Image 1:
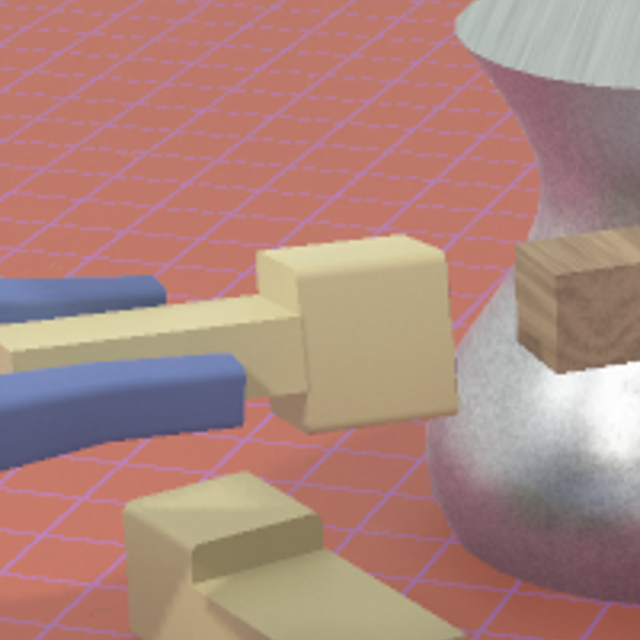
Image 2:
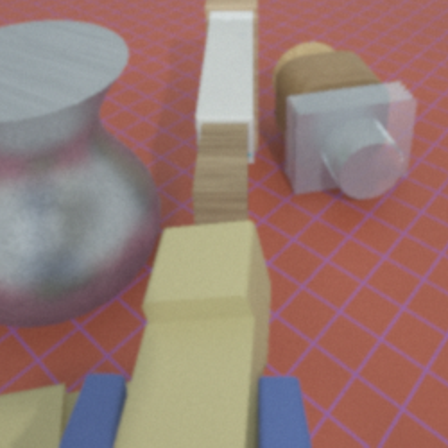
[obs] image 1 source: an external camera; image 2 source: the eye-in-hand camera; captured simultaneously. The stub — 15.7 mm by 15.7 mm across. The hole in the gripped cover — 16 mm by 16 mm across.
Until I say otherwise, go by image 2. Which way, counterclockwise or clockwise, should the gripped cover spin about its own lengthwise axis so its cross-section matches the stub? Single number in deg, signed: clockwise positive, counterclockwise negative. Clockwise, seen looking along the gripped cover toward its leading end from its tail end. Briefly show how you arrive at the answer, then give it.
Across its leading end, its midline runs from [174, 262] to [263, 254]
Matched to the stub, that would run from [172, 255] to [264, 261]
So it's rolled about 12° counterclockwise
Final answer: 12
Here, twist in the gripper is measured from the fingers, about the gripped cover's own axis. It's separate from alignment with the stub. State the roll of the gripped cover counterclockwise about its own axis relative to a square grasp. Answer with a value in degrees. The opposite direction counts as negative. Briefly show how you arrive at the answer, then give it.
Across its leading end, its midline runs from [174, 262] to [263, 254]
Square in the fingers, that would run from [172, 255] to [264, 261]
So it's rolled about 12° counterclockwise
Final answer: 12
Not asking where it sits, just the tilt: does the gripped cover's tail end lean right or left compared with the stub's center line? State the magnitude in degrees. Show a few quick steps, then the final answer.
Leading end at [217, 258]
30 mm back along its center line: [200, 368]
If it were straight, that would be at [211, 368]
The difference has a component of 10.7 px left
At about 4.6 px/mm, that's 10.7 / 4.6 = 2.3 mm
Its tail end leans asin(2.3 / 30) = 4° that way, so its leading end points right
Final answer: Left, 4°
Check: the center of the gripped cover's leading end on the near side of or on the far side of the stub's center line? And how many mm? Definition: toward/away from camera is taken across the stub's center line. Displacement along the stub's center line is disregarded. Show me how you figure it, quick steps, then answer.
Image 2: leading end at [217, 258], stub at [220, 213]
Image 1: leading end at [430, 323], stub at [535, 308]
Let g be the gap along the axis, d the offset away from image 2's camera, and s the offset to the right in image 2
s ≈ 0.0 mm
In image 2 it looks 11.5 mm out along the axis: 0.69 g + 0.73 d = 11.5
In image 1 it looks -0.1 mm across the axis (down is positive): 0.9 d + 0.43 s = -0.1
Solving: g = 16.8 mm, d = -0.1 mm
Final answer: Near side, 0.1 mm
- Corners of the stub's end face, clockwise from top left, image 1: [515, 243], [555, 275], [556, 375], [516, 341]
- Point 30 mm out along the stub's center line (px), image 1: [346, 337]
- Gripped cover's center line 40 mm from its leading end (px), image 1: [164, 356]
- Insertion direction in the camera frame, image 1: [0.90, -0.17, 0.39]
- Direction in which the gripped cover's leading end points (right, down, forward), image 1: [0.93, -0.14, 0.33]
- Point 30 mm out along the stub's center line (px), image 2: [215, 301]
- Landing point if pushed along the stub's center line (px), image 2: [220, 212]
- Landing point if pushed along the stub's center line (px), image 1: [535, 307]
